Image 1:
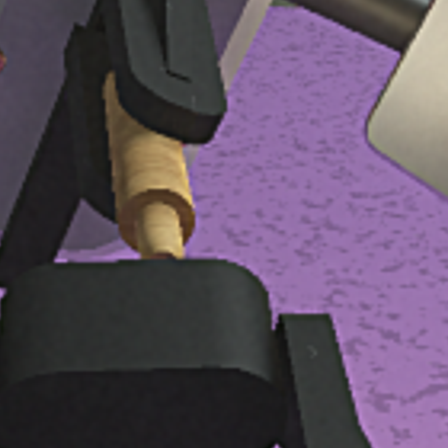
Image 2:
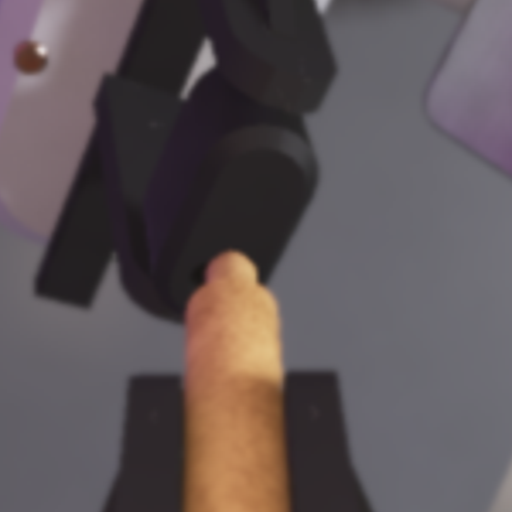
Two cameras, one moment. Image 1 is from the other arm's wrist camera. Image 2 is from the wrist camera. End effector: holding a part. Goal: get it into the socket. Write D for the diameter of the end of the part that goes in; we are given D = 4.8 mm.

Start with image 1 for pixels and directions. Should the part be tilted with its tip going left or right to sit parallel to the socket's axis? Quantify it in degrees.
2 degrees left
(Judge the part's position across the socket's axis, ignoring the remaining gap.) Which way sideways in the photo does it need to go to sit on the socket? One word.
left
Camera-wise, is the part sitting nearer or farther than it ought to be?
farther
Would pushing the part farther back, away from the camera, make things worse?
Yes
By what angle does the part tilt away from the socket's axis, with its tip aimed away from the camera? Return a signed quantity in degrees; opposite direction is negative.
-6
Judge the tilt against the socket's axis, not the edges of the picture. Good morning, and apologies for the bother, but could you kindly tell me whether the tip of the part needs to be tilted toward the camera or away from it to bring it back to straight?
Away
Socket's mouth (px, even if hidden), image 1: [71, 307]
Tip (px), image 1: [162, 262]
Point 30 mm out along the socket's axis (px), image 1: [75, 139]
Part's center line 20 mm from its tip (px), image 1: [149, 172]
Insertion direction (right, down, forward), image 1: [0.03, 0.69, -0.73]
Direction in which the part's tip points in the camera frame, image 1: [0.07, 0.61, -0.79]
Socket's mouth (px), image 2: [211, 280]
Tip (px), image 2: [230, 263]
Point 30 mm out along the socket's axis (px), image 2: [247, 470]
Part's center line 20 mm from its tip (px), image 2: [233, 397]
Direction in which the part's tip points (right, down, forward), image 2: [-0.03, -0.69, 0.73]
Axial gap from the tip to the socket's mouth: 10.5 mm
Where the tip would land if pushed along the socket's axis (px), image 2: [218, 205]
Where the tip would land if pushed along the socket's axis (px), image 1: [166, 328]
